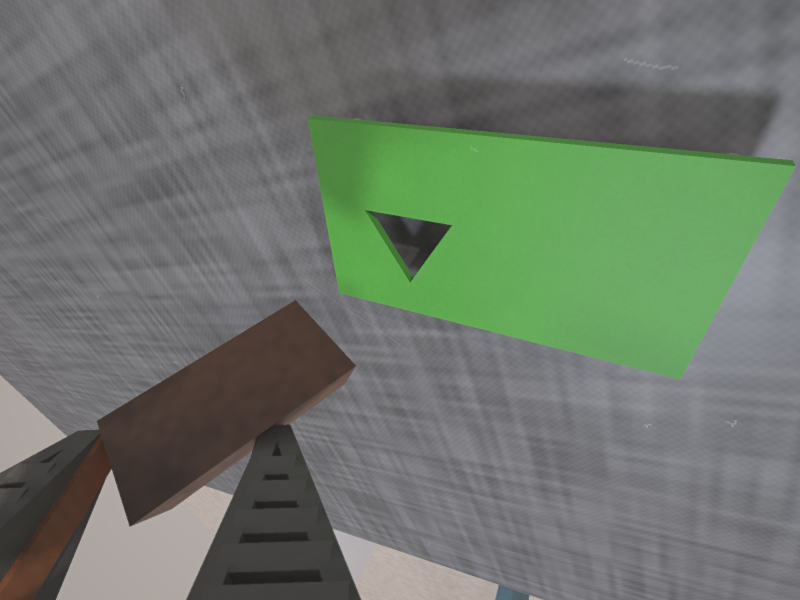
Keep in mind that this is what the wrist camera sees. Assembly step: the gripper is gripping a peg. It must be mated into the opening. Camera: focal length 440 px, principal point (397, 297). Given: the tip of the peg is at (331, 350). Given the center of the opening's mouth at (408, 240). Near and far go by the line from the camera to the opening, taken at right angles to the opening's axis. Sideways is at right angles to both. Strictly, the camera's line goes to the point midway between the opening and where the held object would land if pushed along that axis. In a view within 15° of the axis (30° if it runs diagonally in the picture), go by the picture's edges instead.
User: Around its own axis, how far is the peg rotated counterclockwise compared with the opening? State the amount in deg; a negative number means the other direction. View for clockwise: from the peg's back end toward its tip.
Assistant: -1
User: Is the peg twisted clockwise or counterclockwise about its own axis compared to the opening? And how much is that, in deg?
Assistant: clockwise, 1°
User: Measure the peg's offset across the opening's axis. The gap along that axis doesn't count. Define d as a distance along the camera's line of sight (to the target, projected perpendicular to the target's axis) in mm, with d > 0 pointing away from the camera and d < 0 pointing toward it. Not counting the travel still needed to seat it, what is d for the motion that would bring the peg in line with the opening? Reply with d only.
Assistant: -4.2
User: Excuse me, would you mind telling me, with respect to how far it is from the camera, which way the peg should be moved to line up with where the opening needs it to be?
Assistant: Nearer the camera
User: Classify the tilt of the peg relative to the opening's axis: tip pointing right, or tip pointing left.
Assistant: right
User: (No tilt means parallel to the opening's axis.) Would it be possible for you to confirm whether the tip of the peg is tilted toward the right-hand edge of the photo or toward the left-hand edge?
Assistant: It is tilted toward the right-hand edge.
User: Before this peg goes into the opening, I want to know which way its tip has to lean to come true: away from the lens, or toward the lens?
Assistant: Away from the lens
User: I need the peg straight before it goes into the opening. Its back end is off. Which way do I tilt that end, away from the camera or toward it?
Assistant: Toward the camera.
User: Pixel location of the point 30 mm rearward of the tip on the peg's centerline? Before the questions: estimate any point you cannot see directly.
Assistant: (177, 454)
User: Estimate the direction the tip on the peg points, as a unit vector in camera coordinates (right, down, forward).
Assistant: [0.78, -0.52, 0.36]
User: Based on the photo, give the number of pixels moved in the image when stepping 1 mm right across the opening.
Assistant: 4.3
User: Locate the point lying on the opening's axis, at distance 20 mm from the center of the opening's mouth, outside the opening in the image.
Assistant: (368, 291)
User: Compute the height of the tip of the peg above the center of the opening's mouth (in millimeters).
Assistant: 33.3 mm
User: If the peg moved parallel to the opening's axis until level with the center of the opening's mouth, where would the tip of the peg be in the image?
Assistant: (403, 254)
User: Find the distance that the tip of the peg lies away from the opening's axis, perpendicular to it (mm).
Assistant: 4.4 mm
